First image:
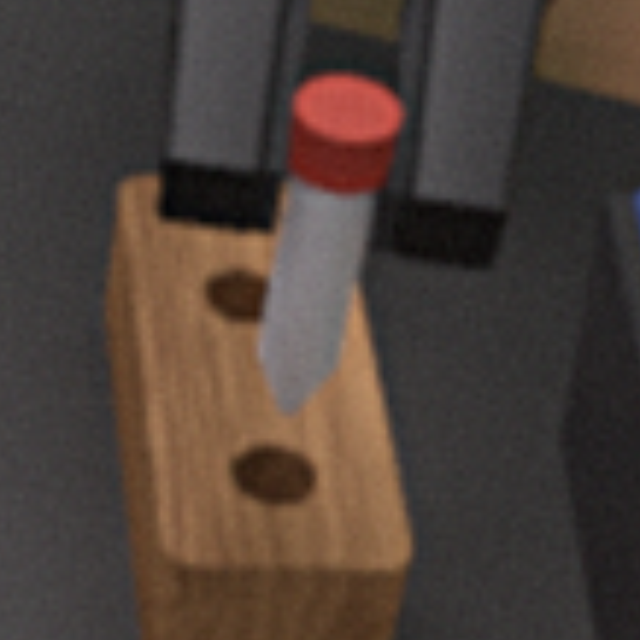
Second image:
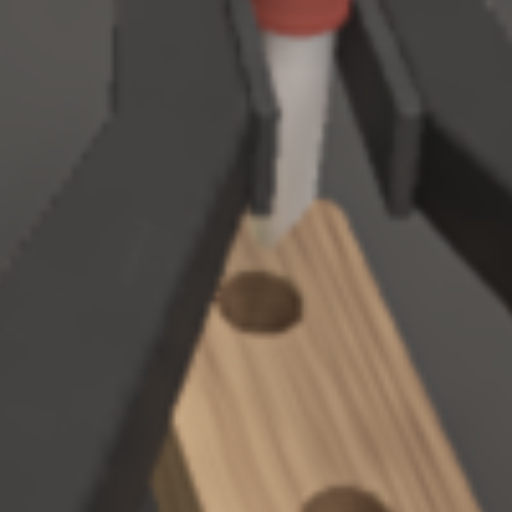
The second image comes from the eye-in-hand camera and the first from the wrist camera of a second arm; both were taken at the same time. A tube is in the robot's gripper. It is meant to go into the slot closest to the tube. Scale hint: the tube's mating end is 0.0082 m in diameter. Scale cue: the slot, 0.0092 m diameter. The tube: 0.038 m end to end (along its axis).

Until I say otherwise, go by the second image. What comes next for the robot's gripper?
It's lined up and straight, so push it straight in.
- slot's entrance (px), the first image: (274,473)
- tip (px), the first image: (287,408)
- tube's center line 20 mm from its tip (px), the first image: (318,257)
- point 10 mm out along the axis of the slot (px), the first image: (288,402)
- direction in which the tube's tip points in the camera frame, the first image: [-0.09, 0.72, 0.69]
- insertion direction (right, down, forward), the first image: [-0.08, 0.72, 0.69]
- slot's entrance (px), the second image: (259,301)
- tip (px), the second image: (266,240)
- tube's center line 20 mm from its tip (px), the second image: (283,96)
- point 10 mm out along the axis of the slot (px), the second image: (267,235)
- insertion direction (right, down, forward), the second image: [0.00, 0.77, 0.64]
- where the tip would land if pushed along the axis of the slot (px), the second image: (259,301)
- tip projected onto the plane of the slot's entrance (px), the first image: (275,473)
